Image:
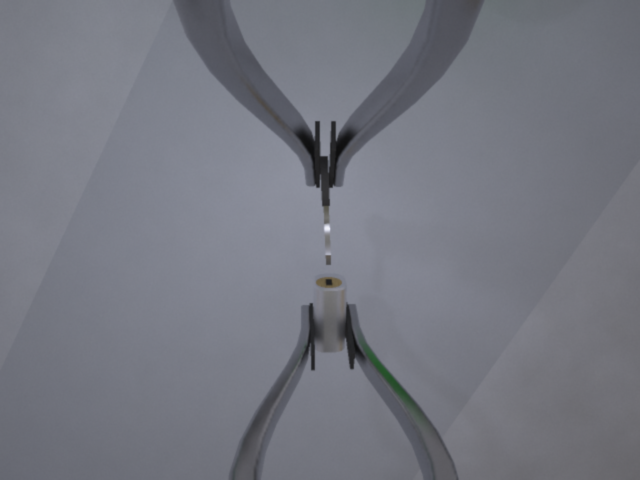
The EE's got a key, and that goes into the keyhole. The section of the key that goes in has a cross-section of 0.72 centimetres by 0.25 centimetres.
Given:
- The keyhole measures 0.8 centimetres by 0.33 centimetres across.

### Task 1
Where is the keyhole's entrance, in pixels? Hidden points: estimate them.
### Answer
(328, 282)
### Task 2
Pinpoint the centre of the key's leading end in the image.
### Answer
(328, 264)
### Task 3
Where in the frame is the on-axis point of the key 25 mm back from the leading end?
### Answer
(326, 214)
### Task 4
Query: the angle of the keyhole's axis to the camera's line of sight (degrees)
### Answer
66°
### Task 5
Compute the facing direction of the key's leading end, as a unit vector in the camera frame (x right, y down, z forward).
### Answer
[0.04, 0.94, 0.33]
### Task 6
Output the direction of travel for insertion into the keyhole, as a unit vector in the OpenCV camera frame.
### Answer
[-0.01, 0.95, 0.32]
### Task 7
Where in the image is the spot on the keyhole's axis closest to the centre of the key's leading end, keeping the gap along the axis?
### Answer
(329, 265)
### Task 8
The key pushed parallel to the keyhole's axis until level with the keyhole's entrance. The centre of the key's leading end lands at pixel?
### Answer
(328, 281)
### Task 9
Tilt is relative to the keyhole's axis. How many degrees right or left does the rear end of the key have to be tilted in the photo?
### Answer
3° right.
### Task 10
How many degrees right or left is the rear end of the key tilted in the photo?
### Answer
3° left.
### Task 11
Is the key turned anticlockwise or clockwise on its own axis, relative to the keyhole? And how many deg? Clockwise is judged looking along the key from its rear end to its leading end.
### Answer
Unclear from this view: probably between 30° clockwise and 2° anticlockwise. A closer look or another angle would help.
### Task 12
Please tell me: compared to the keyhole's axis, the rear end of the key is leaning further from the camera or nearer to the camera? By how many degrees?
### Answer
0°
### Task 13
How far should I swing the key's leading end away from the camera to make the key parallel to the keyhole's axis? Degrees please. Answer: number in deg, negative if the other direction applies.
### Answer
0
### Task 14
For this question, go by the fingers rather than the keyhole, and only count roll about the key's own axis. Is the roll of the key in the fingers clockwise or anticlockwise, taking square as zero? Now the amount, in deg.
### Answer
Unclear from this view: probably between 11° clockwise and 21° anticlockwise. I'd look again from closer, or from another side.
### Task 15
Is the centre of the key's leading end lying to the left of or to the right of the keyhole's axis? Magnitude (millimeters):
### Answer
Left, 0.3 mm
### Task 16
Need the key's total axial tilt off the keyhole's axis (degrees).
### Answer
3°
